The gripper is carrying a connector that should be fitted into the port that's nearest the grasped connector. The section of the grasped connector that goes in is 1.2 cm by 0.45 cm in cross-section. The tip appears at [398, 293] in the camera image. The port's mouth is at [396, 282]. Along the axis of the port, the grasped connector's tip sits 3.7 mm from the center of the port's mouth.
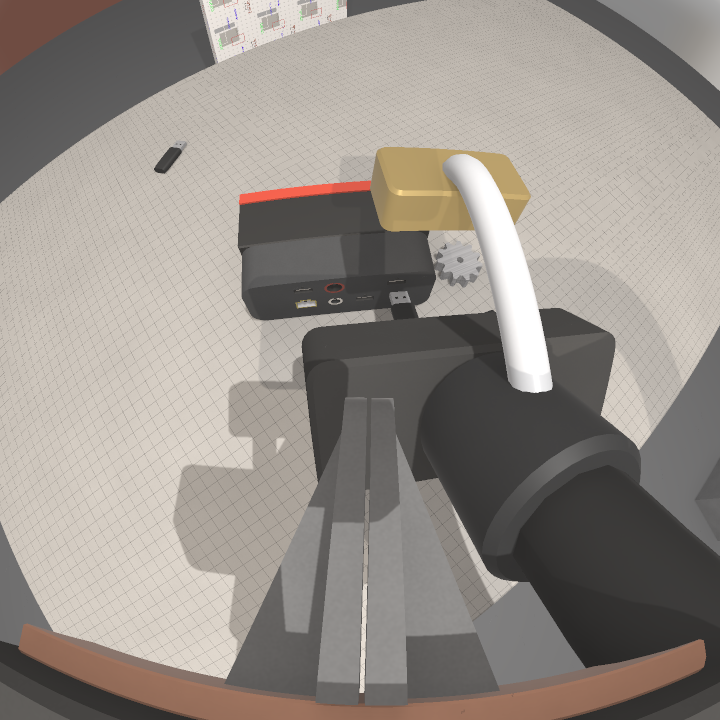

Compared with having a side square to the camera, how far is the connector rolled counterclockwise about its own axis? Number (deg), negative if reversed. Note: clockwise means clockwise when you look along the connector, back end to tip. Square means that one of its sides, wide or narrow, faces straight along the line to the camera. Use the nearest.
-20
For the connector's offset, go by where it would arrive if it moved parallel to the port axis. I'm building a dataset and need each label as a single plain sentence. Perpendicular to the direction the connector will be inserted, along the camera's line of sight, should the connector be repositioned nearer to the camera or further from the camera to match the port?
It should be repositioned nearer to the camera.
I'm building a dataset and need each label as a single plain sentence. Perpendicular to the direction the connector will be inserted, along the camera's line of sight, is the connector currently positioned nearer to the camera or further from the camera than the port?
It is positioned further from the camera.
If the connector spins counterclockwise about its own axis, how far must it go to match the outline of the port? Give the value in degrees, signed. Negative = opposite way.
5
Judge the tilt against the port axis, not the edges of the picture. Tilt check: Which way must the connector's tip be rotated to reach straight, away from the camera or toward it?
The tip must be rotated 16° toward the camera.
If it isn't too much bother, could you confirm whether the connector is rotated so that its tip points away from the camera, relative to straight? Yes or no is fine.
Yes
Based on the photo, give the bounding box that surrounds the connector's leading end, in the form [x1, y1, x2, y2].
[389, 290, 407, 296]
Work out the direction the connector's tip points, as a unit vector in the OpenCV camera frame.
[-0.17, -0.81, 0.57]
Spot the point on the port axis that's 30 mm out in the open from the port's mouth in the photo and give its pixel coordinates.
[403, 324]
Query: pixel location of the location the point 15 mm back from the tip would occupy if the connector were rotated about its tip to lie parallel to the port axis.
[401, 314]
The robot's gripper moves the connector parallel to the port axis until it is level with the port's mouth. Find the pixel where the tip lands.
[397, 289]
